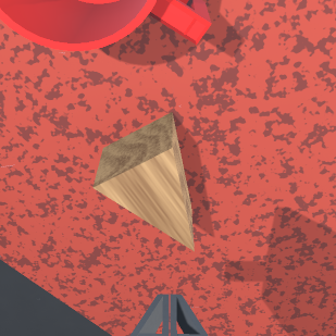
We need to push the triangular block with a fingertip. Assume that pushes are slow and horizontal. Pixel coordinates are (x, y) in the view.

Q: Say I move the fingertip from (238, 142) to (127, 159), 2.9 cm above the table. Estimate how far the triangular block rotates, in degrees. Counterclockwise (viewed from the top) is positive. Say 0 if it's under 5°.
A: 54
